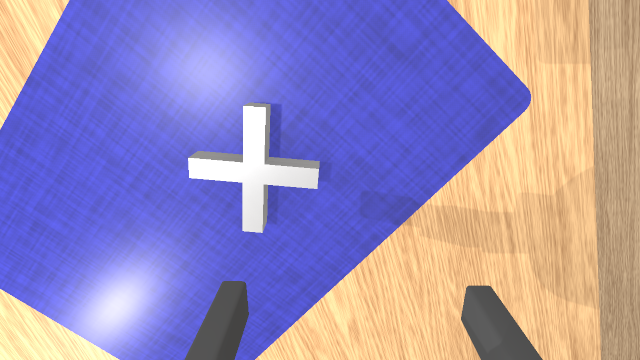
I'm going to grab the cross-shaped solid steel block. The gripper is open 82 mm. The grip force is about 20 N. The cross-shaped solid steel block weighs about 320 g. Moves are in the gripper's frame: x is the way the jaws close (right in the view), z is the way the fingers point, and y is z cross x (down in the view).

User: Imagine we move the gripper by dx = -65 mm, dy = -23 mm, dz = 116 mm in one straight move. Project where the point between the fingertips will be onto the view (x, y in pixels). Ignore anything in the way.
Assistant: (250, 157)

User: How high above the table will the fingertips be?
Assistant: 7 mm

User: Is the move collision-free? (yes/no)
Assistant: no

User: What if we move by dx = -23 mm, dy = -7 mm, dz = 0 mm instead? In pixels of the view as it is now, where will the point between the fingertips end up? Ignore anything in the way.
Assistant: (292, 284)

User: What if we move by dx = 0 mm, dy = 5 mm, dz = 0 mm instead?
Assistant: (354, 311)

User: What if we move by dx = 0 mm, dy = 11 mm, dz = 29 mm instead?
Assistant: (349, 279)
